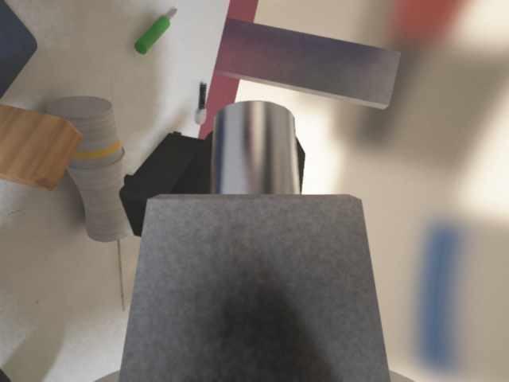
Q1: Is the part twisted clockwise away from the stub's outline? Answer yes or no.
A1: Yes
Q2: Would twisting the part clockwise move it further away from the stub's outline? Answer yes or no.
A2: Yes
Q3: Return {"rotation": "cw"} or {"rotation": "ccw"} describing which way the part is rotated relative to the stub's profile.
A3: {"rotation": "cw"}
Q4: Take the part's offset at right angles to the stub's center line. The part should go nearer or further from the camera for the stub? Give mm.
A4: Nearer, 4.6 mm.
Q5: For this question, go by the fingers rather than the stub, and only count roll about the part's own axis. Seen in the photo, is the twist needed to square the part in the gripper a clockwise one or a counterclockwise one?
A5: It's a counterclockwise twist.
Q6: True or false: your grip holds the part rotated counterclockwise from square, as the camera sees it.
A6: False
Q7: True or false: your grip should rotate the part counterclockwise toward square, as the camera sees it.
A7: True
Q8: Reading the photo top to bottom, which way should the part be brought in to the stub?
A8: Toward the top
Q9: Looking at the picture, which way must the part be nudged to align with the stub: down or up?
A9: Up
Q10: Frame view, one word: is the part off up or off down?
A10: down
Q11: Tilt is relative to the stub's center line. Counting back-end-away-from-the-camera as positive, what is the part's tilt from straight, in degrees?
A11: -2 degrees
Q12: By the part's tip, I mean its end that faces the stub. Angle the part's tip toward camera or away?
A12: toward
